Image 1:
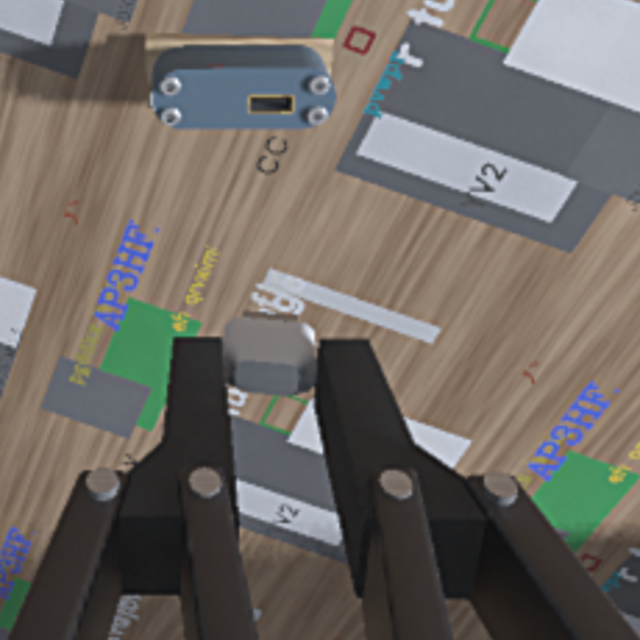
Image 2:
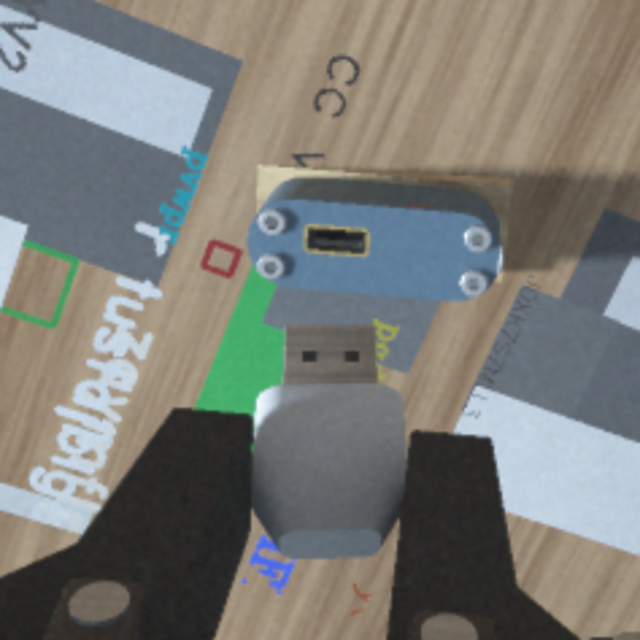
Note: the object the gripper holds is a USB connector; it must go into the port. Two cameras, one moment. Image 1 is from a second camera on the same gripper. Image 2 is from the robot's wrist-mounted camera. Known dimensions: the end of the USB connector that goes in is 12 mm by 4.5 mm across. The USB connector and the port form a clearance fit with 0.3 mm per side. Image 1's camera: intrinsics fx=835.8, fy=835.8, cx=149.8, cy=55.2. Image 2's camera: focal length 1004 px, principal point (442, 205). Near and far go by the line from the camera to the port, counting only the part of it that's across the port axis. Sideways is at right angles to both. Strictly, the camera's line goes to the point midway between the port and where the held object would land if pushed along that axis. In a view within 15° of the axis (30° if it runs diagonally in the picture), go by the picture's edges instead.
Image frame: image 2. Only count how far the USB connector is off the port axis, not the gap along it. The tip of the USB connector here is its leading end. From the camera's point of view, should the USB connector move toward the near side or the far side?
Toward the far side.
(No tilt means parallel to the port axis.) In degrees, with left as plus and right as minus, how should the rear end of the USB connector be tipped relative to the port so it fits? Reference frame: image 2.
+14°
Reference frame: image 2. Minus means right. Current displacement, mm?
-4.3 mm
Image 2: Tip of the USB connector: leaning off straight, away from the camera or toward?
Toward
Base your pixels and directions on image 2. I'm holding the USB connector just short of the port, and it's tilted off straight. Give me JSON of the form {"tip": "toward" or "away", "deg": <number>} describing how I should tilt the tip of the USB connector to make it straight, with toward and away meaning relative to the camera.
{"tip": "away", "deg": 20}
